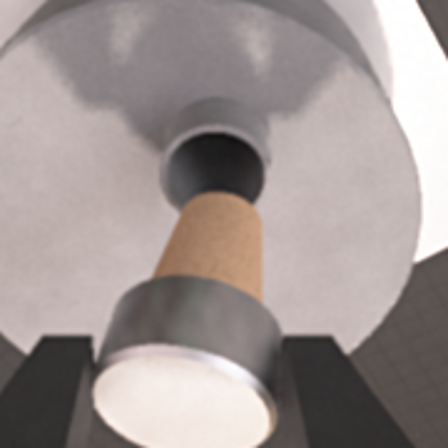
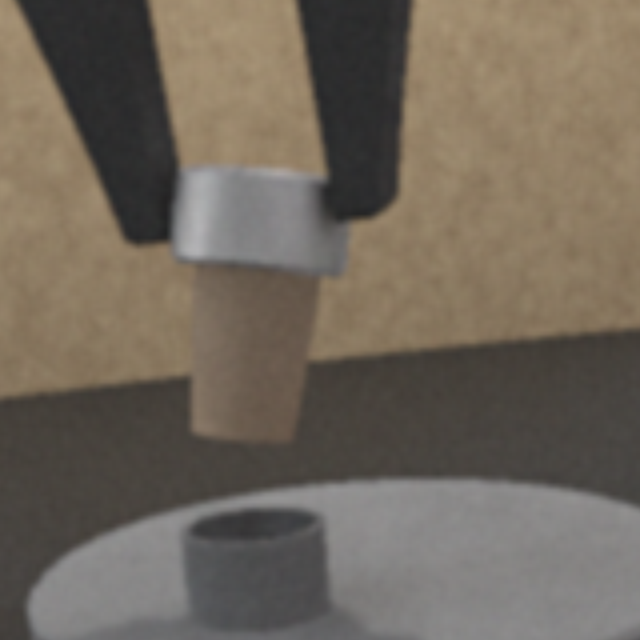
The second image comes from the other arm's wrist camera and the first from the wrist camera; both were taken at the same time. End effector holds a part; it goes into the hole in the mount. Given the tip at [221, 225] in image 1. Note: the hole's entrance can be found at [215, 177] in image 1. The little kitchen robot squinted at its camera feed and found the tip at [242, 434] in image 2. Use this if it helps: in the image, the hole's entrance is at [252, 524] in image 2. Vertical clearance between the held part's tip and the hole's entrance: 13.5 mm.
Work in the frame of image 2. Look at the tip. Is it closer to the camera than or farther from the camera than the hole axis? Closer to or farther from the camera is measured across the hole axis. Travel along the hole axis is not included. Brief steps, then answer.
Image 2: tip at [242, 434], hole at [252, 524]
Image 1: tip at [221, 225], hole at [215, 177]
Let g be the gap along the axis, d the offset away from image 2's camera, and s the offset to the right in image 2
s ≈ -0.2 mm
In image 2 it looks 13.8 mm out along the axis: 0.97 g + 0.26 d = 13.8
In image 1 it looks 8.7 mm out along the axis: 0.48 g + 0.8 d + 0.36 s = 8.7
Solving: g = 13.5 mm, d = 2.9 mm
Final answer: farther
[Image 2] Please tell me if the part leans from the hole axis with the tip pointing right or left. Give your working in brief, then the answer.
Tip at [242, 434]
30 mm back along its center line: [260, 239]
If it were straight, that would be at [225, 239]
The difference has a component of 34.9 px right
At about 6.65 px/mm, that's 34.9 / 6.65 = 5.2 mm
Its rear end leans asin(5.2 / 30) = 10° that way, so its tip points left
Final answer: left
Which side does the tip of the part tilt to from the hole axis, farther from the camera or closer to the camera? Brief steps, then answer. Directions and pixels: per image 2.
If it were straight, the part would be seen about 79° from end-on
It's seen about 83° from end-on
Its rear end leans 83 - 79 = 4° farther from the camera, so its tip points closer to the camera
Final answer: closer
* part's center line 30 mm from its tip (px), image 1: [192, 355]
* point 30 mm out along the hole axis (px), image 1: [211, 267]
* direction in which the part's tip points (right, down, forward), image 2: [-0.09, 0.98, 0.18]
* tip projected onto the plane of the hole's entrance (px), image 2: [250, 519]
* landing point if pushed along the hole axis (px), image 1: [222, 189]
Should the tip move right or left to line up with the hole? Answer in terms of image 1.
left
